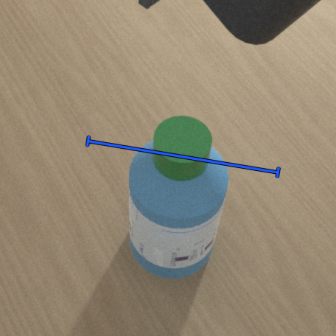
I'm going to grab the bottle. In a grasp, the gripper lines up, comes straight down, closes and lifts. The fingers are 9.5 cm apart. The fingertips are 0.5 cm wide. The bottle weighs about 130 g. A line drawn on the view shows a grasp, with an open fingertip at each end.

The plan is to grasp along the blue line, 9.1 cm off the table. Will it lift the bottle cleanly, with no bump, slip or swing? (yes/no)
yes
